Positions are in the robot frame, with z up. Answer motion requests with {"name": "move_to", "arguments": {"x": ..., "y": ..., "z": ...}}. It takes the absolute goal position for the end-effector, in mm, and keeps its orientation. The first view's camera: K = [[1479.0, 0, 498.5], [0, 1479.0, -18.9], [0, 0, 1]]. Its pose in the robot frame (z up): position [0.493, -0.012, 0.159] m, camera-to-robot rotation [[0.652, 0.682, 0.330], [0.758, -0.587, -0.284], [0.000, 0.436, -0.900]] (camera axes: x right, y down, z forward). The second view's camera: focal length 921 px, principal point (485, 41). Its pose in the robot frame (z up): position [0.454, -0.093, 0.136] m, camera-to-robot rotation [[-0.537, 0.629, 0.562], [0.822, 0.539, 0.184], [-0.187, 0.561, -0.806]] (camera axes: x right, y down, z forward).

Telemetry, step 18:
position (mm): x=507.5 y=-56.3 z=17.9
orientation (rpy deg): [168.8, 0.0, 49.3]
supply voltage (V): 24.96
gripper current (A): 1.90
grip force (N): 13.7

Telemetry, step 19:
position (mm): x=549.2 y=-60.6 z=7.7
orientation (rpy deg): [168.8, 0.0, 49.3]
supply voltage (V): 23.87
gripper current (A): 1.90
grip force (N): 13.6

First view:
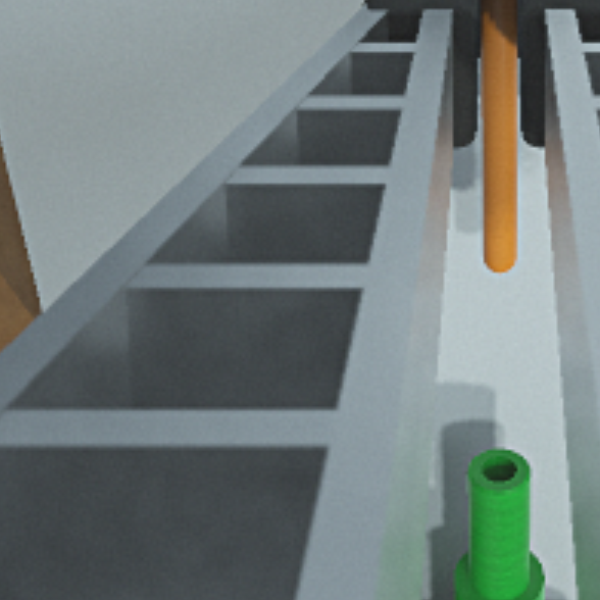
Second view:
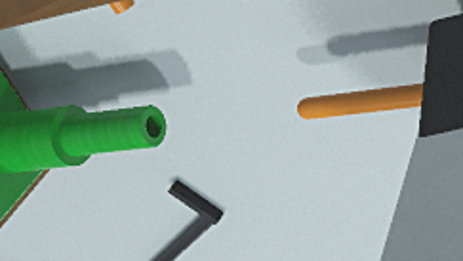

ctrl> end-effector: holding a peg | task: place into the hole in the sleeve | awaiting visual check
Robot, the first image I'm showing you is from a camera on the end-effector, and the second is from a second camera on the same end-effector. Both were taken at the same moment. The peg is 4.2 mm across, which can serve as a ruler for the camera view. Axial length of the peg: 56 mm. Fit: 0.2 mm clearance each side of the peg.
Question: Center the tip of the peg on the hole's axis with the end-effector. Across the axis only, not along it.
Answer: {"name": "move_to", "arguments": {"x": 549.1, "y": -60.7, "z": 7.8}}
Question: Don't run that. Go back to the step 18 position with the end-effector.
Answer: {"name": "move_to", "arguments": {"x": 507.5, "y": -56.3, "z": 17.9}}
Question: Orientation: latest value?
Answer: [168.8, 0.0, 49.3]
